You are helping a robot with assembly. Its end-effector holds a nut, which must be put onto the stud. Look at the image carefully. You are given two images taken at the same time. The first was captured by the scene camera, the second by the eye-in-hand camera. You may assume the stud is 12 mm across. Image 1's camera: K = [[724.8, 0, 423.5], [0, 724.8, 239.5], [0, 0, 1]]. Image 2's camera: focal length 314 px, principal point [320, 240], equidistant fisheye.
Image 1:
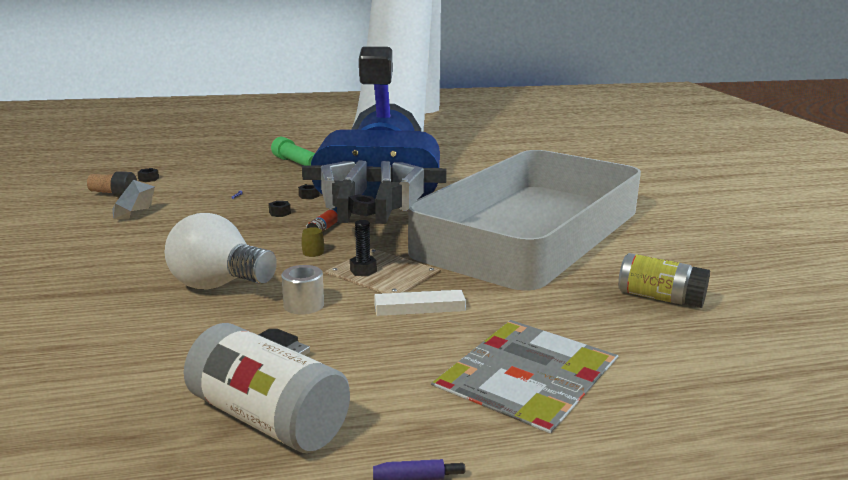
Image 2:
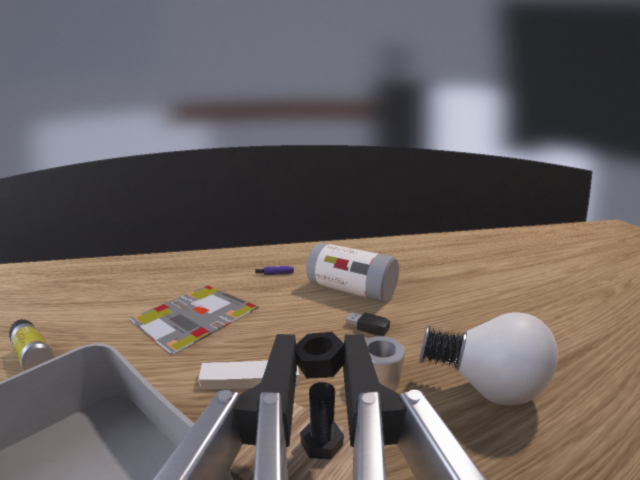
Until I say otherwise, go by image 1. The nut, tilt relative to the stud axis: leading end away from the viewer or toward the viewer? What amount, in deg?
0°
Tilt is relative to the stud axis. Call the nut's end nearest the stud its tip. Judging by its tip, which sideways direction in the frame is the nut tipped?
Left
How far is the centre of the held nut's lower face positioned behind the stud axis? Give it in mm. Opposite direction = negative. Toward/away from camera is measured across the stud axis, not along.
-5
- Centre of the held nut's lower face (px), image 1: [361, 211]
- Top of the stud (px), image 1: [362, 222]
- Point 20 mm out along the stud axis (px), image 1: [361, 198]
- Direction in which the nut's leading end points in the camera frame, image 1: [-0.16, 0.92, 0.36]
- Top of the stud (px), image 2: [322, 389]
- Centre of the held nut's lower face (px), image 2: [321, 363]
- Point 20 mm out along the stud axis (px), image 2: [322, 355]
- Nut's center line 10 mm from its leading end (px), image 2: [318, 346]
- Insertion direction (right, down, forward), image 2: [0.00, 0.96, 0.28]
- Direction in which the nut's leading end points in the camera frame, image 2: [0.15, 0.94, 0.31]
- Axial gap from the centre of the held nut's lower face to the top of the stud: 11 mm
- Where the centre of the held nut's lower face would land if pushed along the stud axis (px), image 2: [321, 382]
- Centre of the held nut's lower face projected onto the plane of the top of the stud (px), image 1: [361, 224]
